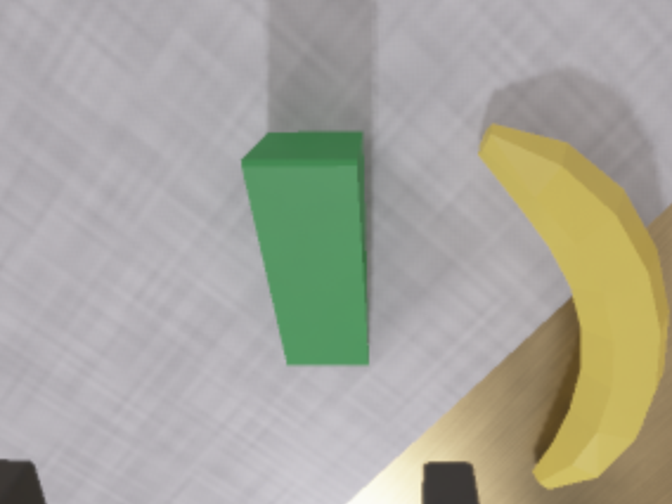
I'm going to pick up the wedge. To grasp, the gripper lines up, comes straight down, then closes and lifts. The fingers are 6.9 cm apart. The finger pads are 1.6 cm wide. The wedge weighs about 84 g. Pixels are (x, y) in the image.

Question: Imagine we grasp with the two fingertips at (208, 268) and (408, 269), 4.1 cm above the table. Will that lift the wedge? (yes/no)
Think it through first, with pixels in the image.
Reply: Way in: clear.
Between the pads: nothing. They close 0.6 cm short of it.
Answer: no
